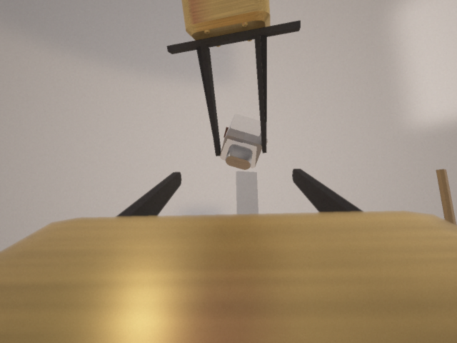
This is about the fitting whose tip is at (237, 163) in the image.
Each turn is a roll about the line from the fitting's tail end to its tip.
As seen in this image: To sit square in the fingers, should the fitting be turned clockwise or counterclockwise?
Counterclockwise
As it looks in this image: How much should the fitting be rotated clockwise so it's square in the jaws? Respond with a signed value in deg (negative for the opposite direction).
-23
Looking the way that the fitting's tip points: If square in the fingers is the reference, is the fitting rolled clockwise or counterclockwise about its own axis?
Counterclockwise
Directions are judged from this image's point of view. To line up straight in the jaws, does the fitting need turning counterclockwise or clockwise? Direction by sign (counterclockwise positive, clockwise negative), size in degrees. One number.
+23
